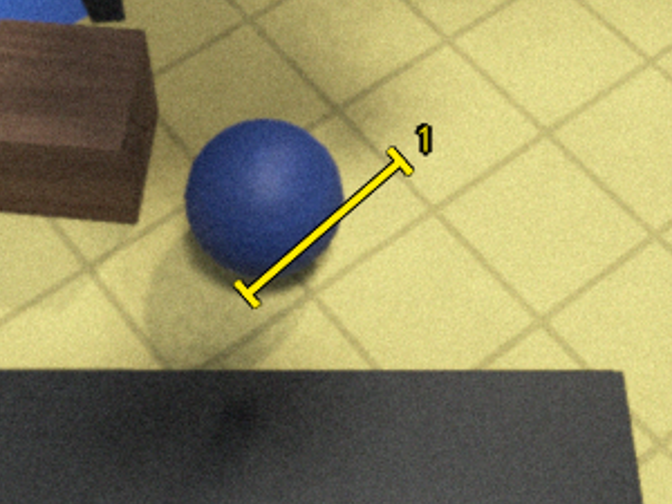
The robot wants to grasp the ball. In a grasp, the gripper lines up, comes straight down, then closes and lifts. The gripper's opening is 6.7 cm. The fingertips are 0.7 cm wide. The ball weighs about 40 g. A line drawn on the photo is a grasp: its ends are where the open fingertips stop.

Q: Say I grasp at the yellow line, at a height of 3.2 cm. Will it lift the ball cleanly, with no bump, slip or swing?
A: No
